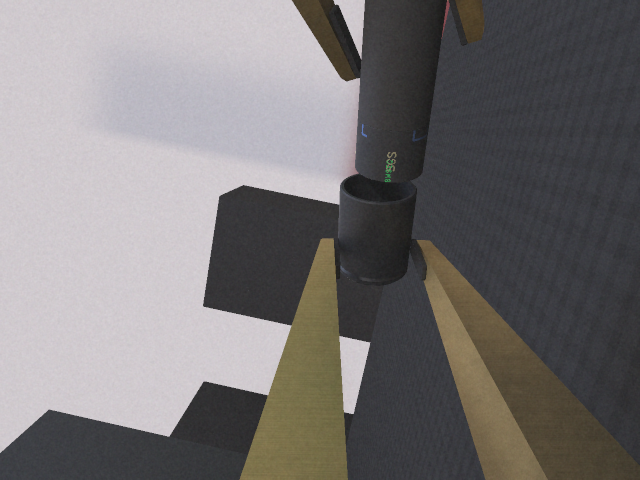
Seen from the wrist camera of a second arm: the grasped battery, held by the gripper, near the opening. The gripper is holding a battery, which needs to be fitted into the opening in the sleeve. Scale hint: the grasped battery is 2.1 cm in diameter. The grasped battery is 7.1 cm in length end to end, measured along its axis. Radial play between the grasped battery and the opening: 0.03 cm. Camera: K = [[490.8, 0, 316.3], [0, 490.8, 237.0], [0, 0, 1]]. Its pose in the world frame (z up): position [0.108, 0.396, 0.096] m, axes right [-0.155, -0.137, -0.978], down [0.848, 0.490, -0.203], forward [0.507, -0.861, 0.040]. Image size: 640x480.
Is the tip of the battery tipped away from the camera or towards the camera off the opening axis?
away

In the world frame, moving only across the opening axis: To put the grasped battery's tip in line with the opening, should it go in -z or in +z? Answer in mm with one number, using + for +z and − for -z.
3

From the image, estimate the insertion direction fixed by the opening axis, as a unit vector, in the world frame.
[0.99, -0.01, -0.14]

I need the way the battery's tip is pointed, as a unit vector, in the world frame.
[0.99, -0.05, -0.14]

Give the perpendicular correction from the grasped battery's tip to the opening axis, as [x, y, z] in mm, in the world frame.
[0.4, 2.7, 2.6]

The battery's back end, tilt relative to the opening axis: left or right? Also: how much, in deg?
right, 1 deg

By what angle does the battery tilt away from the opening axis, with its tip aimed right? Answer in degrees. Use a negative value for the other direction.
-1

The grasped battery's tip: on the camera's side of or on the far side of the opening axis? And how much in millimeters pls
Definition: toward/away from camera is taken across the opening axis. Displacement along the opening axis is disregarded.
far side, 3 mm

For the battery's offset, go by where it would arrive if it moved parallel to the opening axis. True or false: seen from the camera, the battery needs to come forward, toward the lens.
True
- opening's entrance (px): (378, 186)
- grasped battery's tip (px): (388, 168)
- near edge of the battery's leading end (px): (387, 183)
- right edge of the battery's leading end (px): (422, 171)
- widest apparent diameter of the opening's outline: 69 px
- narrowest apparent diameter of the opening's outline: 28 px
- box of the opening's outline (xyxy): [344, 173, 413, 201]
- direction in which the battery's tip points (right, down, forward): [-0.01, 0.84, 0.54]
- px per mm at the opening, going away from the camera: 1.3
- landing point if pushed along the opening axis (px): (387, 183)
